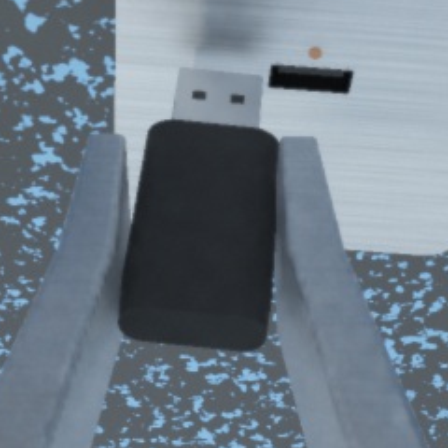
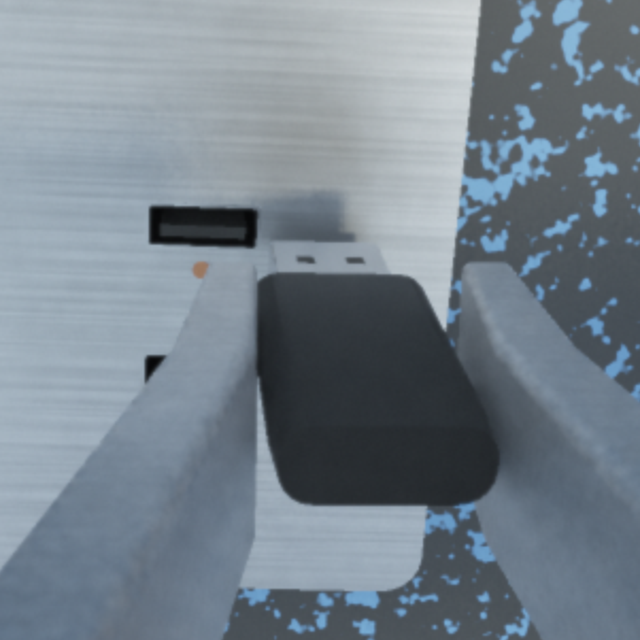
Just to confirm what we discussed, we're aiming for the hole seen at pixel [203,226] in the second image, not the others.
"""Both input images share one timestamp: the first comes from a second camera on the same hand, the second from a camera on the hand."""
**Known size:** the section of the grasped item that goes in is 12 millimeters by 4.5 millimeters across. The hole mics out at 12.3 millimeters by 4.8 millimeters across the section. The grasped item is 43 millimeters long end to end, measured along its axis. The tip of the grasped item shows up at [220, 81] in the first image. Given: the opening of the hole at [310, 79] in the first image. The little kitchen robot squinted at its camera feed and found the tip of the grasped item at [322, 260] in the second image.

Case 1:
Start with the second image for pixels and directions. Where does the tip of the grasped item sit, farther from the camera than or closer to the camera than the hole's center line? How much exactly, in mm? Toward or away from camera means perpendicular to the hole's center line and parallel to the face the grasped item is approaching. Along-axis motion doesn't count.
farther, 3.6 mm
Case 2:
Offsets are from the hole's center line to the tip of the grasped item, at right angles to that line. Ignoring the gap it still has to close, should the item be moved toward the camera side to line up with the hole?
Yes
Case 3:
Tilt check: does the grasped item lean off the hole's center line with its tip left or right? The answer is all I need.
left
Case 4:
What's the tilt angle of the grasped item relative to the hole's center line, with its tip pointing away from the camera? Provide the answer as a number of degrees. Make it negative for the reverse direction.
0
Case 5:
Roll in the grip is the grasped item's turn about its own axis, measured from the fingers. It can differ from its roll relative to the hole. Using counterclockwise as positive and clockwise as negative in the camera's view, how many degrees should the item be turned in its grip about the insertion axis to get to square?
+3°
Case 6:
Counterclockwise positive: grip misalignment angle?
-3°
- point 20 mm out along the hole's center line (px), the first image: [314, 178]
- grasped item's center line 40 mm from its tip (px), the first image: [194, 311]
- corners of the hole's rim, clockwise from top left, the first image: [270, 63], [354, 70], [348, 94], [267, 87]
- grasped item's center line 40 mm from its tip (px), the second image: [383, 448]
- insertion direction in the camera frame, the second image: [-0.04, -0.29, 0.96]
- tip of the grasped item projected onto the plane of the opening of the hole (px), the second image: [319, 246]
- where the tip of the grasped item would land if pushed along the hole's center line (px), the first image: [221, 62]
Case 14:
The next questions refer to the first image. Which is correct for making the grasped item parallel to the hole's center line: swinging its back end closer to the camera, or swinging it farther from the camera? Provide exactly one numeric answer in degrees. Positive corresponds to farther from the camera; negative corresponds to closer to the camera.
0
